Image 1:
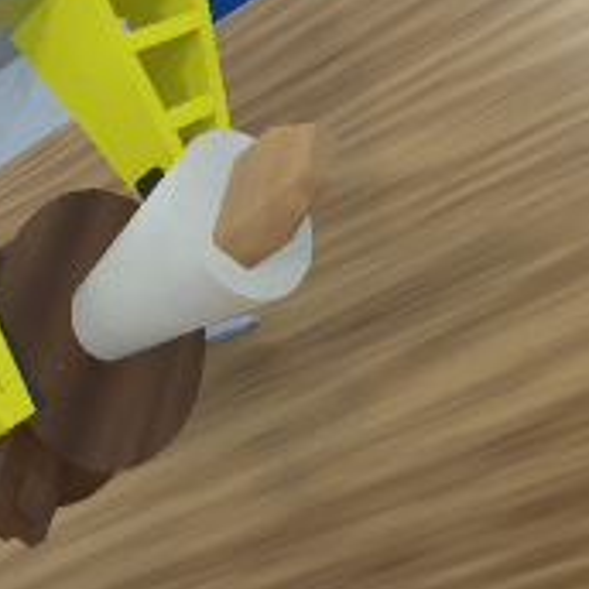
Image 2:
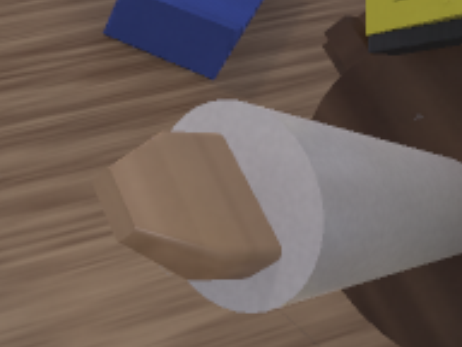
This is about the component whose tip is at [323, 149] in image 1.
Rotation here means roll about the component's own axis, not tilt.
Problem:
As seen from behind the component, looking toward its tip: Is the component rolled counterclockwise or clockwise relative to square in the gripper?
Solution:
clockwise
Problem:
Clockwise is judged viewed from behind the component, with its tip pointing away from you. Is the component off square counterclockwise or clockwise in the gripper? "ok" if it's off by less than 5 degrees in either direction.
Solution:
clockwise
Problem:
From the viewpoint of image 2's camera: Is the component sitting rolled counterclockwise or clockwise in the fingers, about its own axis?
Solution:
counterclockwise
